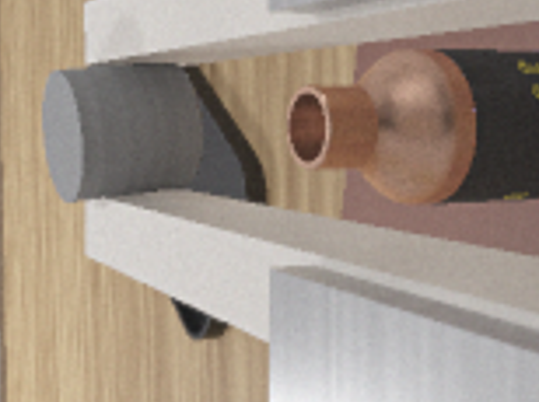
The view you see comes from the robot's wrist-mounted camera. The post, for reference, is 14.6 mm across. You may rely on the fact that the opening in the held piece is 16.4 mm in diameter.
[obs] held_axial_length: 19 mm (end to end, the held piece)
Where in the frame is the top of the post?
[306, 127]
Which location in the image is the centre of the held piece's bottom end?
[175, 124]
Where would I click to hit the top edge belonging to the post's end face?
[306, 84]
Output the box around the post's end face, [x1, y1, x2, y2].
[285, 84, 330, 170]
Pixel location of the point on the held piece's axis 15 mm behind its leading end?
[88, 133]
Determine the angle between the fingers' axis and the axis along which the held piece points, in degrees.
89.2°
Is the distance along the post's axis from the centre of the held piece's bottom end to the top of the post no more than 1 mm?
No
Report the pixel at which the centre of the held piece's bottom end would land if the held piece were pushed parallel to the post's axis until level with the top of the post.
[305, 123]
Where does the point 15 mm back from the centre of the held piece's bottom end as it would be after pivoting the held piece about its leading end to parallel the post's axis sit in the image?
[87, 125]
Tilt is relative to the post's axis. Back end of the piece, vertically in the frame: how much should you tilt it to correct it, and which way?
5.0°, up
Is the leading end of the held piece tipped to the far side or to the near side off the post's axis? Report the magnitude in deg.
Far side, 0.8°
